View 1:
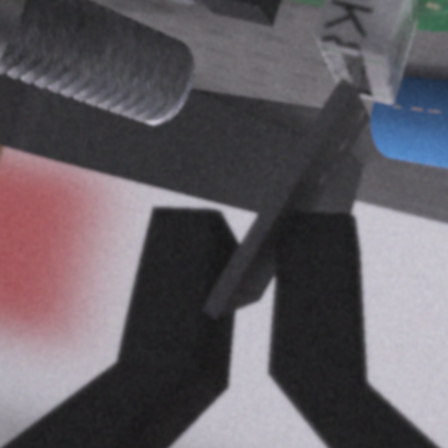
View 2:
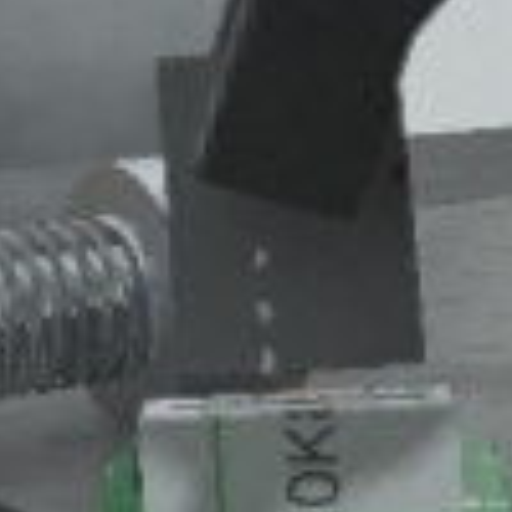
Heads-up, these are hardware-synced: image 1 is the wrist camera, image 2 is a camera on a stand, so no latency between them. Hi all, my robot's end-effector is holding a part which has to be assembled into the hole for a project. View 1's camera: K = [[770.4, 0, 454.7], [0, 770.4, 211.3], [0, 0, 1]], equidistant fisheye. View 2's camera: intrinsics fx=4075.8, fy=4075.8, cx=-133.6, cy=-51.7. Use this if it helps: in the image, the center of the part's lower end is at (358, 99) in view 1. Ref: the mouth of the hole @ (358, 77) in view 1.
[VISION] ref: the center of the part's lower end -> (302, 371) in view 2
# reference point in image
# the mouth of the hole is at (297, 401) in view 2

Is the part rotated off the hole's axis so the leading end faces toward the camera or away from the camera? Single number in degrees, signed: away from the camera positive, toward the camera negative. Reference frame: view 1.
-3
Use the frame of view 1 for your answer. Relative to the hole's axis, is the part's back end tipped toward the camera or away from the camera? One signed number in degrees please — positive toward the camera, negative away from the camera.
-3
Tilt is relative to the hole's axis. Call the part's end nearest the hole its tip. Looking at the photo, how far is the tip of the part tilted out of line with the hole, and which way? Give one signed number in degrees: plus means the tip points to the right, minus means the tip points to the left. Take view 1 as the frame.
16°
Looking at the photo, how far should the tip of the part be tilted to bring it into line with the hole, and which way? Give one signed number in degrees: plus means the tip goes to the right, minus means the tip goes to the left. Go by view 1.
-16°
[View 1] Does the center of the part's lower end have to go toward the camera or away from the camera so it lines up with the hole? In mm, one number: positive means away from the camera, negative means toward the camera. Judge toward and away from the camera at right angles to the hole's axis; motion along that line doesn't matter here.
0.8
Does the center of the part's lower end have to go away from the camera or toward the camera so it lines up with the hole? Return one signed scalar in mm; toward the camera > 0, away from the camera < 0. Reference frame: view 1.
-0.8
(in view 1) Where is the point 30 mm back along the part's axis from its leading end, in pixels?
(241, 293)
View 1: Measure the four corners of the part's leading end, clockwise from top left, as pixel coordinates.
(341, 77), (356, 86), (371, 117), (359, 109)
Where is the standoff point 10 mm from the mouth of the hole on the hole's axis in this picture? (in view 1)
(338, 148)
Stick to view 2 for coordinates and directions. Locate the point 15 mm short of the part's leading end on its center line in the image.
(290, 219)
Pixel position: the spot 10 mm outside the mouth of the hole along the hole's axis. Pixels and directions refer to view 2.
(291, 300)
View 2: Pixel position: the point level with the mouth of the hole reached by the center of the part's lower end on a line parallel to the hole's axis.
(304, 402)
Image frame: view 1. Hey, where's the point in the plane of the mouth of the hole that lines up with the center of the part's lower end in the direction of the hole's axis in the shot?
(364, 77)
